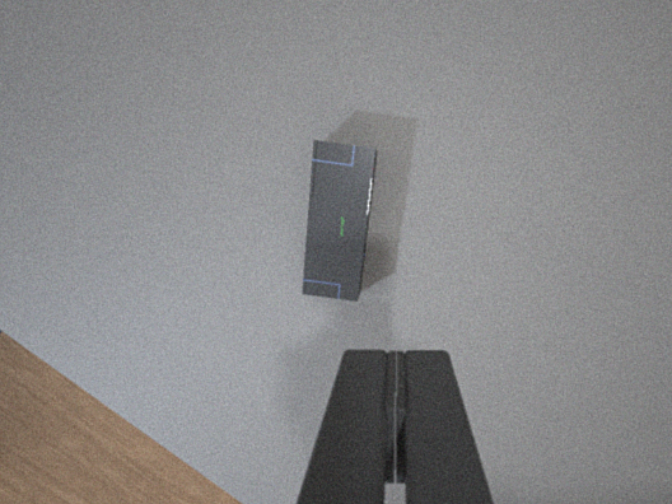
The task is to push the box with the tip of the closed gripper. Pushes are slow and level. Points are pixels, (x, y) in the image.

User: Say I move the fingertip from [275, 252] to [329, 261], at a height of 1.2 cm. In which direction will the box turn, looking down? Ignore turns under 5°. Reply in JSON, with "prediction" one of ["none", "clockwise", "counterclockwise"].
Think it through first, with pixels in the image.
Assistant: In the image, it goes mostly right.
The center of mass is at [339, 223].
The push's line passes below the center of mass.
Pushing right, below the center of mass, turns it counterclockwise.
Answer: {"prediction": "counterclockwise"}
